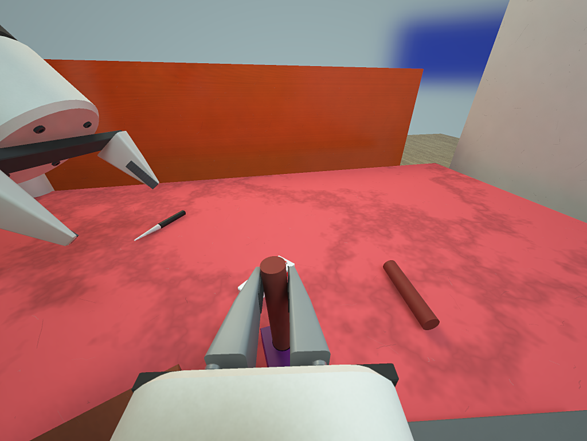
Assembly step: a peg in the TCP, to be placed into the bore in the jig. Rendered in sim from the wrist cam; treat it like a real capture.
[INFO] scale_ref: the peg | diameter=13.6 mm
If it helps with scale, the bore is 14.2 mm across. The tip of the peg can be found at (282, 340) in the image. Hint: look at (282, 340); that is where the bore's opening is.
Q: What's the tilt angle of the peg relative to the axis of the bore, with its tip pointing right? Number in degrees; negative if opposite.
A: +3
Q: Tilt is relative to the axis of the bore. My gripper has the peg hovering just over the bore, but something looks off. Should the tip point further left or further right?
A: Further left.
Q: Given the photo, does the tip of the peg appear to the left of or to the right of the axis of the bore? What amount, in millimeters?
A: 0 mm
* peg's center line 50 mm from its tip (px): (275, 288)
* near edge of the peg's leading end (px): (283, 350)
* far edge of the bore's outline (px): (282, 331)
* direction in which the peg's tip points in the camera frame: [0.04, 0.86, 0.52]
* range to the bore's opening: 17.4 cm
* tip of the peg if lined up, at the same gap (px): (282, 340)
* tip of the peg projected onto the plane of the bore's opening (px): (282, 340)
